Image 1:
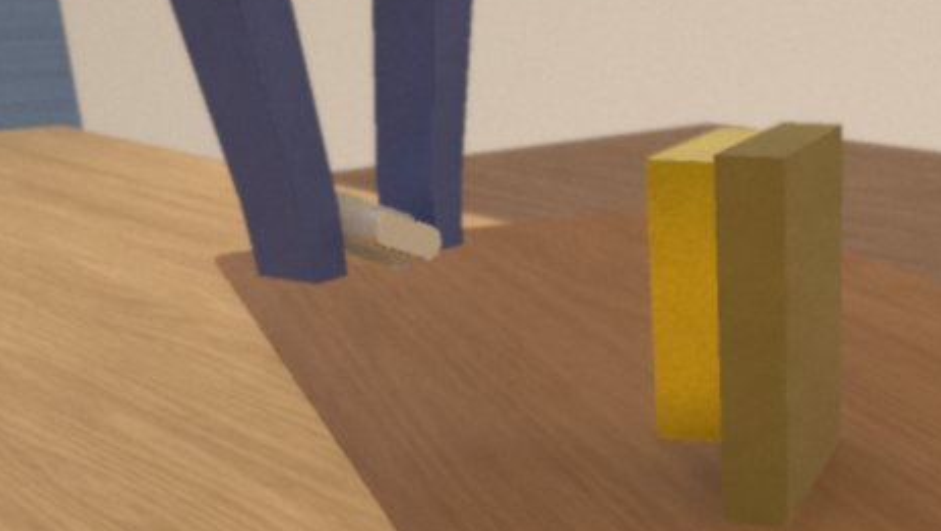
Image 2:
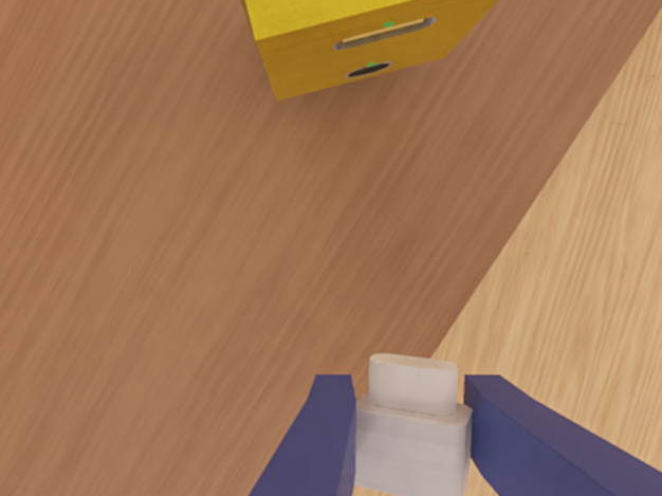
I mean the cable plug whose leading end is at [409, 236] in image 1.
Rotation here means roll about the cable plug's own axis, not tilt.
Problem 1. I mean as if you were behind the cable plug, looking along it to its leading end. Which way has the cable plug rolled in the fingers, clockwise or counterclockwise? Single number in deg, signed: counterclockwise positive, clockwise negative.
24.2
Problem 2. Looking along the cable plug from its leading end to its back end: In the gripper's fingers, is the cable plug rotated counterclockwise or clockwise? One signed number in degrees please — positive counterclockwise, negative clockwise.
-24.2
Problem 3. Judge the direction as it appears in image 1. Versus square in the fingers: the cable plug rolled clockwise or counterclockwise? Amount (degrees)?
Clockwise, 24.2 deg
